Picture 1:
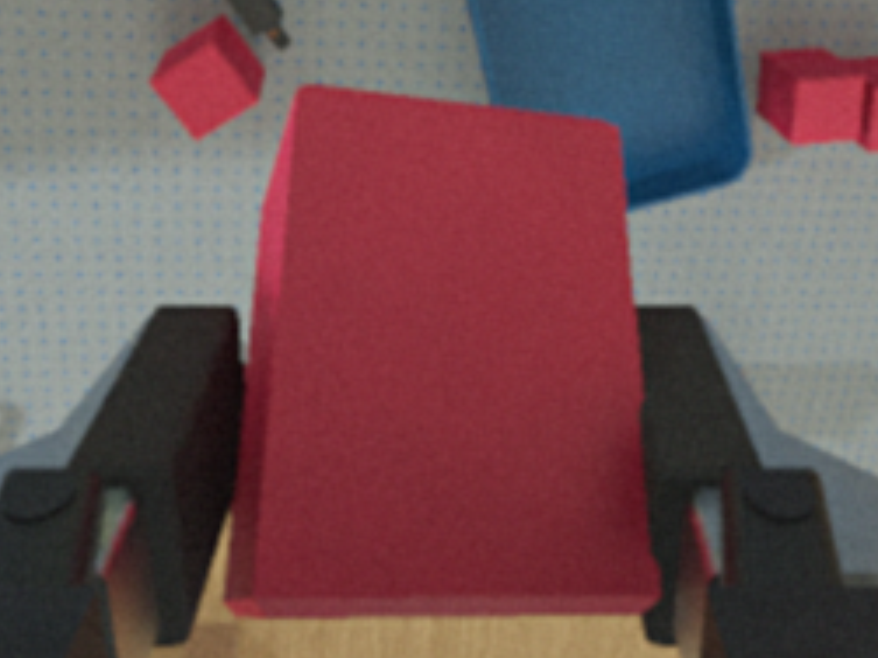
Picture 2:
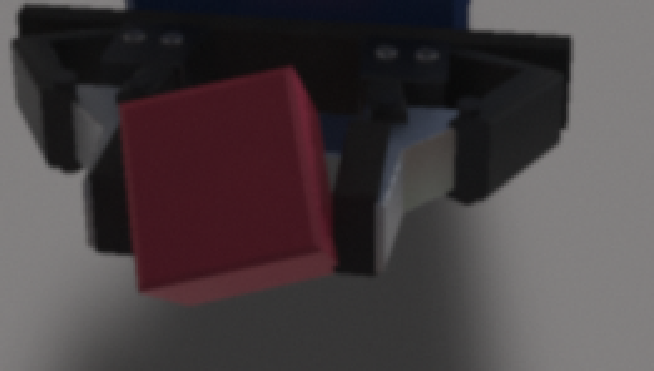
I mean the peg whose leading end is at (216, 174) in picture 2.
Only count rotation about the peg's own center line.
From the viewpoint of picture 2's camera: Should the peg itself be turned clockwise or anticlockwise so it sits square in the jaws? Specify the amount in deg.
16° clockwise
